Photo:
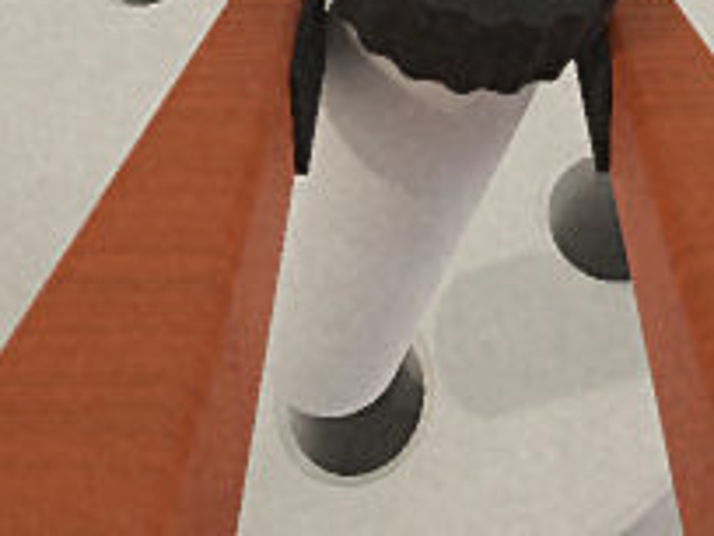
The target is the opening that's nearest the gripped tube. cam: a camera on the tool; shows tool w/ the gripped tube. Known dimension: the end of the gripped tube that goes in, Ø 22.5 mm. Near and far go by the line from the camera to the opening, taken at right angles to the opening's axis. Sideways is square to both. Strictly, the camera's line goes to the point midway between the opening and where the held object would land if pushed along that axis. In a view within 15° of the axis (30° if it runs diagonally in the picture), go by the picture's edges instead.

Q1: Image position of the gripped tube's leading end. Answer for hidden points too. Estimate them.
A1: (329, 332)
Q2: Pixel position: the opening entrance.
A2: (353, 388)
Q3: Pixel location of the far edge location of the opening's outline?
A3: (324, 323)
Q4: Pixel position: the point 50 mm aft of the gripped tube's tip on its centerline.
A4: (383, 181)
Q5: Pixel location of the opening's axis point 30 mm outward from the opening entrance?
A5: (319, 312)
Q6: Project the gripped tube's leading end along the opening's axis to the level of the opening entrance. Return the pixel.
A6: (354, 388)
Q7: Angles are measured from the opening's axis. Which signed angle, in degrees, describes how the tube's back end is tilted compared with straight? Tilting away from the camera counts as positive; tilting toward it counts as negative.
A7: -11°
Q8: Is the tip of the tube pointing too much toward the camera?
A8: No
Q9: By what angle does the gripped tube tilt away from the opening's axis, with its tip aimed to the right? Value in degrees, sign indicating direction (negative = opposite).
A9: -15
